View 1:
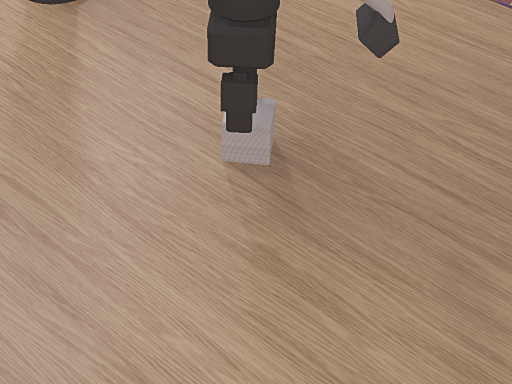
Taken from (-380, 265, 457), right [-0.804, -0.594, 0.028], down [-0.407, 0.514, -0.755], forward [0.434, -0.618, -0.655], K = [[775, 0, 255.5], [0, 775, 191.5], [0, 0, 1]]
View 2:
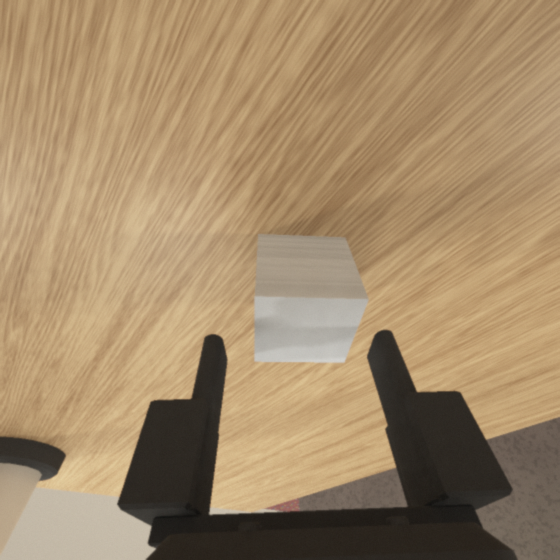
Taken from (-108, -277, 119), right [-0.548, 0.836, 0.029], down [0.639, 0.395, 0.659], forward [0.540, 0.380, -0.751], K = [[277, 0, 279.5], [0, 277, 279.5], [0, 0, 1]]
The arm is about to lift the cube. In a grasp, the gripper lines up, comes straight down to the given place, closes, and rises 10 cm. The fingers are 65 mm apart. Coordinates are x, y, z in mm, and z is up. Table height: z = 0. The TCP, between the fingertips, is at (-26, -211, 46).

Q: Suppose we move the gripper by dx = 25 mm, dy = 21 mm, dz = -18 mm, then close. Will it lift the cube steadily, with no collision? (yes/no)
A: no

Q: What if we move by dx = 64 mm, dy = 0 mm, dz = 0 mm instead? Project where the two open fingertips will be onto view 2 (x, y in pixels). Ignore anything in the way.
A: (176, 405) and (289, 402)

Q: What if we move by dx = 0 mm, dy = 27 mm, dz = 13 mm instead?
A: (276, 392) and (420, 387)

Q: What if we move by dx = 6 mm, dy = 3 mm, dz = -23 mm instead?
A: (230, 318) and (353, 315)

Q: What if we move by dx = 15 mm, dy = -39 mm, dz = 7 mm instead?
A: (118, 352) and (278, 348)
